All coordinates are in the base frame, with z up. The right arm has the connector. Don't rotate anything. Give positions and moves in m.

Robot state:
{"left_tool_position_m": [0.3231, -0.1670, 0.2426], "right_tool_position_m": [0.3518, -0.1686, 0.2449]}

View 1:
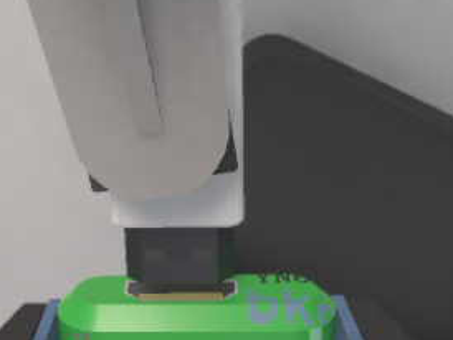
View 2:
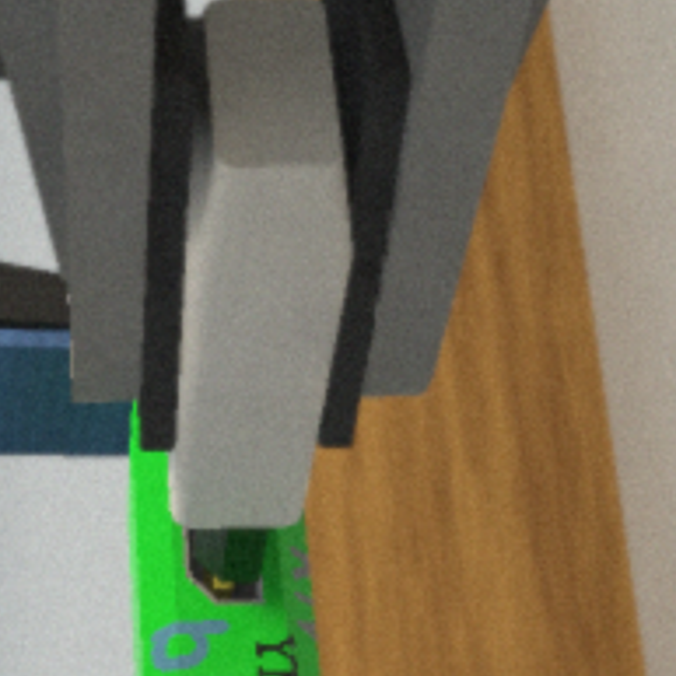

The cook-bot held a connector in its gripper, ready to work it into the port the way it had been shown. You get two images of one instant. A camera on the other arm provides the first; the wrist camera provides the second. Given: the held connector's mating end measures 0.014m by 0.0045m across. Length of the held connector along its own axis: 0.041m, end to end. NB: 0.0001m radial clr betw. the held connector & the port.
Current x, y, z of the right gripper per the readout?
[0.3518, -0.1686, 0.2449]
